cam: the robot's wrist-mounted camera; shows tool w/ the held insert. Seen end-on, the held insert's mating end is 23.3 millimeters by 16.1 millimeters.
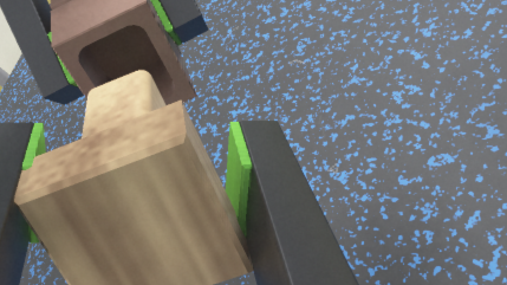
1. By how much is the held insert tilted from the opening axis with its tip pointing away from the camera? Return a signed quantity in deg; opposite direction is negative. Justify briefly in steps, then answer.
Tip at (135, 119)
30 mm back along its center line: (136, 200)
If it were straight, that would be at (156, 214)
The difference has a component of 15.7 px toward the camera
At about 3.62 px/mm, that's 15.7 / 3.62 = 4.3 mm
Its back end leans asin(4.3 / 30) = 8° that way, so its tip points away from the camera
Answer: 8

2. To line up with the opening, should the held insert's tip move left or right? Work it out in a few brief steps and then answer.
Tip at (135, 119), opening at (128, 73)
Gap along the axis ≈ 17.6 mm
Pushed straight in, it lands at (126, 77)
Its miss has a component of 2.3 px left
Scale that way ≈ 3.78 px/mm
Offset = 2.3 / 3.78 = 0.6 mm
Answer: right

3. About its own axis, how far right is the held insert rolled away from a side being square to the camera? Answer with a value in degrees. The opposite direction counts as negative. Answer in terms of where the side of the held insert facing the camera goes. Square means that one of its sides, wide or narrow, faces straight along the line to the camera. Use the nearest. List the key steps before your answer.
Across its tip, its midline runs from (105, 130) to (166, 106)
Square to the camera, that would run from (102, 119) to (169, 118)
So it's rolled about 24° left
Answer: -24

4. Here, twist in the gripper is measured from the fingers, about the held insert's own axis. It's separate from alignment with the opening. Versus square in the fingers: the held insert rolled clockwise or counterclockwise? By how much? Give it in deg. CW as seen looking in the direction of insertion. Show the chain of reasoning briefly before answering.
Across its tip, its midline runs from (105, 130) to (166, 106)
Square in the fingers, that would run from (102, 119) to (169, 118)
So it's rolled about 24° counterclockwise
Answer: counterclockwise, 24°

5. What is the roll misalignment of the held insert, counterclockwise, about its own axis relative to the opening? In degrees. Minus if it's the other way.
-1

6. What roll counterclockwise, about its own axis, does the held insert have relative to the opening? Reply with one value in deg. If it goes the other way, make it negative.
-1

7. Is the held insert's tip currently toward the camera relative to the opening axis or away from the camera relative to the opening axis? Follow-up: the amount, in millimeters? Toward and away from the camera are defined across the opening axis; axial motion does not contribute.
away, 1.3 mm
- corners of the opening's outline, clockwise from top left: (72, 52), (139, 19), (179, 92), (117, 121)
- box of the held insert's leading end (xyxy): [84, 66, 185, 167]
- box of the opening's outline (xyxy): [72, 19, 179, 121]
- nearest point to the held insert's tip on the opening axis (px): (137, 114)
